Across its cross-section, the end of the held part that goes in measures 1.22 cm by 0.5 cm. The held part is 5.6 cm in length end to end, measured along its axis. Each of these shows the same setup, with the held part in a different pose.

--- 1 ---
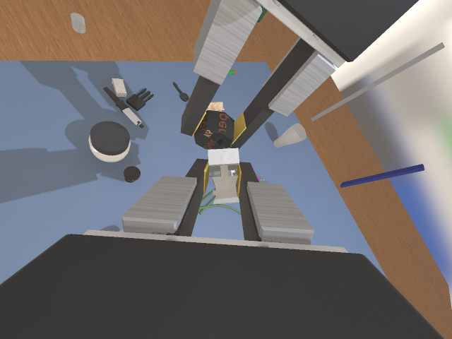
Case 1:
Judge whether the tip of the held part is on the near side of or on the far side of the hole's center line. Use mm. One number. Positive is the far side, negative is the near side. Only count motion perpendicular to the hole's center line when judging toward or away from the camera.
1
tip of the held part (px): x=222, y=148
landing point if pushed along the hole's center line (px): x=222, y=142
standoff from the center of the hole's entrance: 6 mm

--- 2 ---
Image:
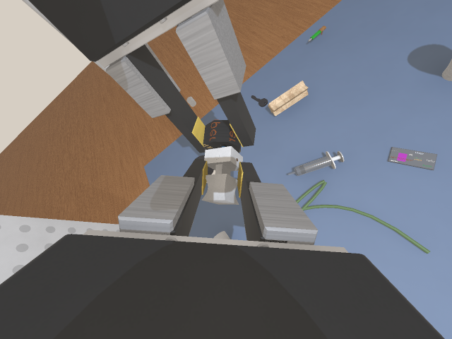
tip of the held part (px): x=225, y=148
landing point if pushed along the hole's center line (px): x=225, y=147
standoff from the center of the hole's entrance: 2 mm

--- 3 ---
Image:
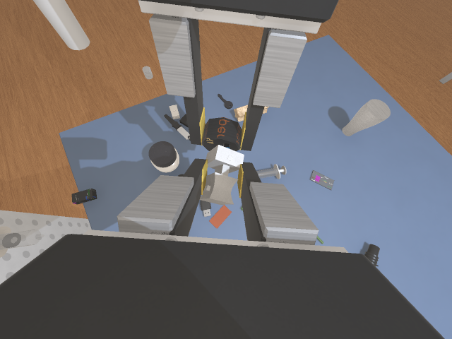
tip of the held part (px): x=226, y=148
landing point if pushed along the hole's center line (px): x=226, y=145
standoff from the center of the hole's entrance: 4 mm

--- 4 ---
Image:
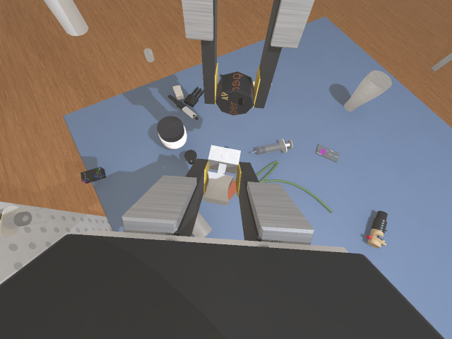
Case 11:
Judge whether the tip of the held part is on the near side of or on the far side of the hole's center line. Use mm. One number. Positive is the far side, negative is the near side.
9
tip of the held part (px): x=226, y=148
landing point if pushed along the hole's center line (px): x=229, y=107
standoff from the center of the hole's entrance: 51 mm

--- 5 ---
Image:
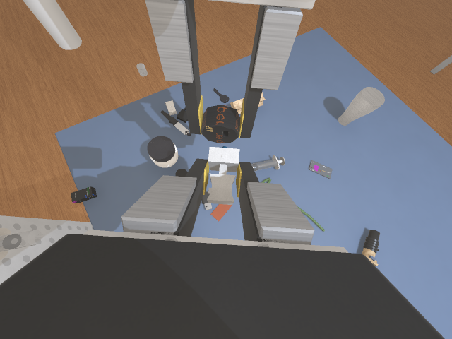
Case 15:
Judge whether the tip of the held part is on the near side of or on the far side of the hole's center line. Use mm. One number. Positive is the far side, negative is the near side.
0
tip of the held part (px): x=224, y=148
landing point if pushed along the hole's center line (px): x=225, y=134
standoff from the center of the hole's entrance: 17 mm

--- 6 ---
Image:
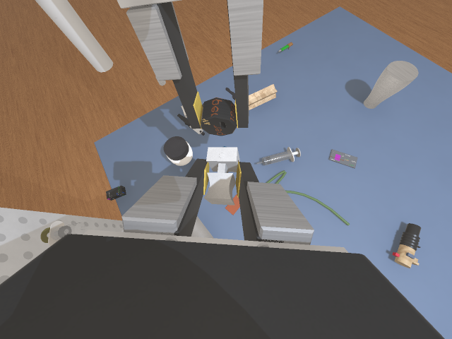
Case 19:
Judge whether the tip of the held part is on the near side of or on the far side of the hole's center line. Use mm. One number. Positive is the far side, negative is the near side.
-3
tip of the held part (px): x=225, y=148
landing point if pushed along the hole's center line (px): x=227, y=124
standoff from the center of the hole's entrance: 29 mm

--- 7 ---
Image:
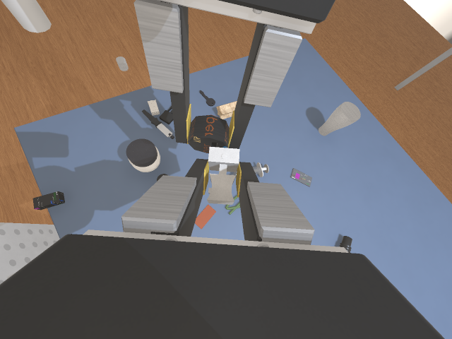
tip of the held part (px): x=224, y=148
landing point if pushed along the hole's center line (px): x=224, y=147
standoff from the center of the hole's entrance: 2 mm
